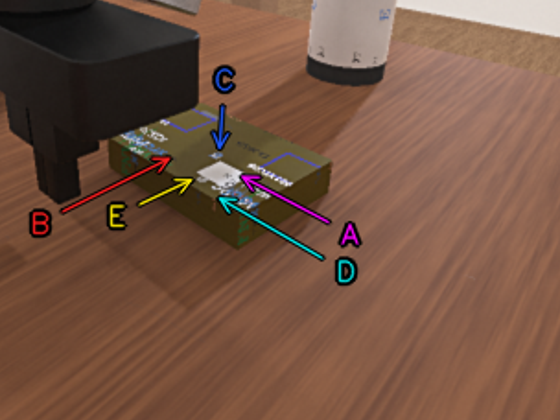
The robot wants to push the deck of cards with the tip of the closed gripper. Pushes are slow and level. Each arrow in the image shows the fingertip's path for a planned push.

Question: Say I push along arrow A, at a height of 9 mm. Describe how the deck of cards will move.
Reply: It slides along with almost no turn.
